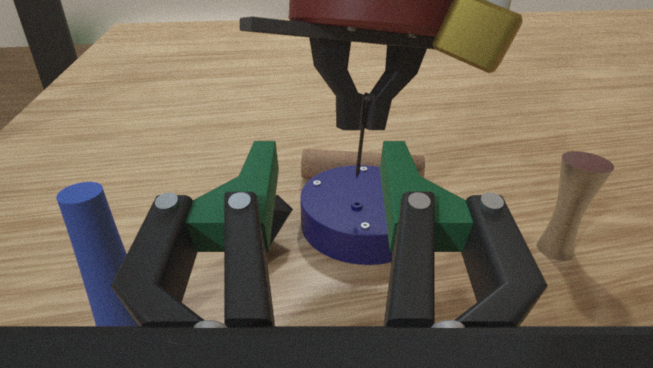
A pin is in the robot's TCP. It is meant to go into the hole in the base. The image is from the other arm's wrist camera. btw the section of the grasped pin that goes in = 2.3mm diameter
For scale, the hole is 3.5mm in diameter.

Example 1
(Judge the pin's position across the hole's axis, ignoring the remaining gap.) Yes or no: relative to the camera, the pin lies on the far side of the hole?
No
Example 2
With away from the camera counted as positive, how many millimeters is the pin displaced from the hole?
-2.8 mm
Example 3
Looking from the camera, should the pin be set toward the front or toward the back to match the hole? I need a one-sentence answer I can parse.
It should be set toward the back.
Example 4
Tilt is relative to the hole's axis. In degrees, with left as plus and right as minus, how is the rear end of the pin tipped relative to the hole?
-3°
